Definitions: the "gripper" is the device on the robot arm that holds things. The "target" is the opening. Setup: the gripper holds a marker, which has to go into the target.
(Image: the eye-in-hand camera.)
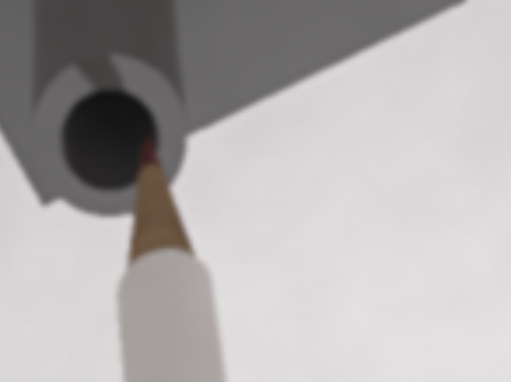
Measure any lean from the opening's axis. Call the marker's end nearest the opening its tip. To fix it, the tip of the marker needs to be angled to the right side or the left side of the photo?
It needs to be angled to the right side.
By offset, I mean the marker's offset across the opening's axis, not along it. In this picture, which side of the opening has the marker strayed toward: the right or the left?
It has strayed toward the right.
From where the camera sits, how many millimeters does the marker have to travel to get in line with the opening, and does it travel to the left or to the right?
6 mm, to the left
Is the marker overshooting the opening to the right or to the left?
right
